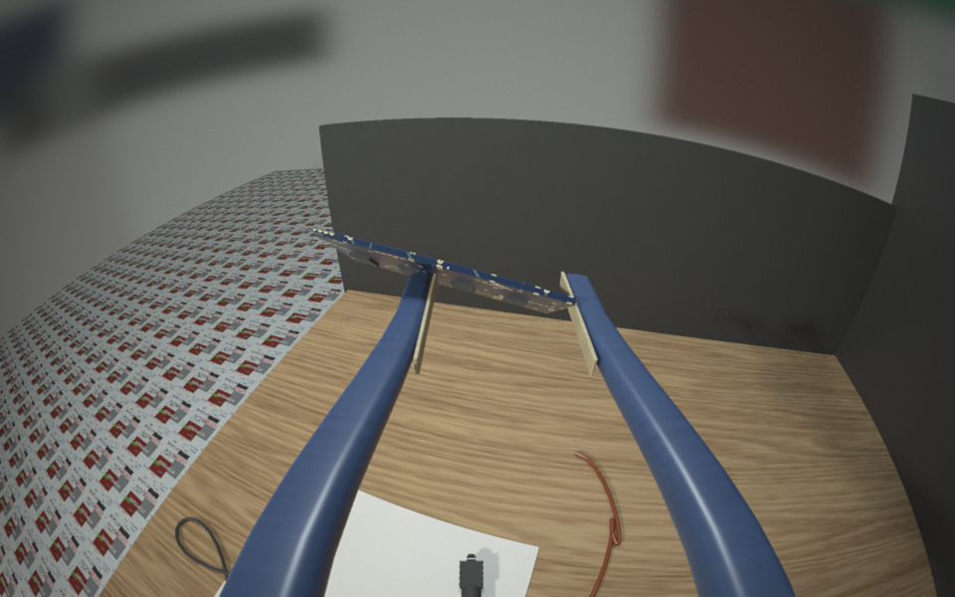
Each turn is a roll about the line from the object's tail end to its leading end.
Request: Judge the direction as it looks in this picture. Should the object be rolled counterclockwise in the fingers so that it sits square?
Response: yes
